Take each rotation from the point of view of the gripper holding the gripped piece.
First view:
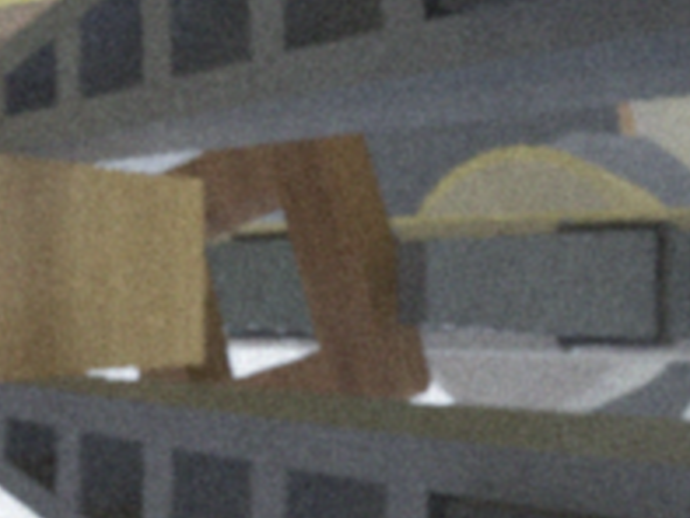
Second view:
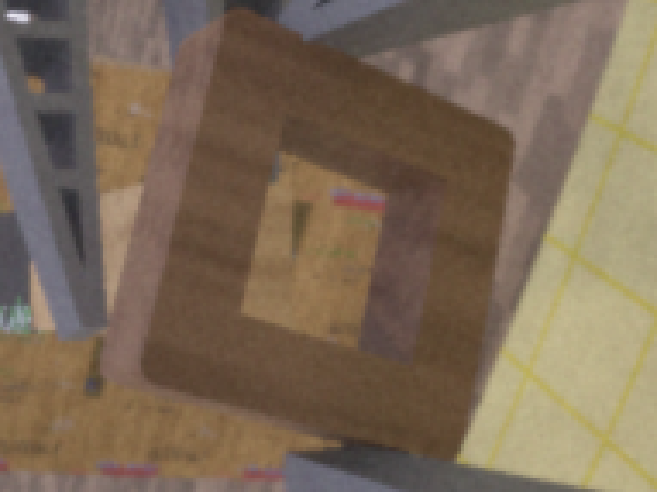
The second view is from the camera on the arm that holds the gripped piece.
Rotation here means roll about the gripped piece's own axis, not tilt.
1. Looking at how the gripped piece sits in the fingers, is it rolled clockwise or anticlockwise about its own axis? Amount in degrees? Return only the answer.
Clockwise, 17.2°
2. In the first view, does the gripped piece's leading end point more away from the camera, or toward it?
Toward
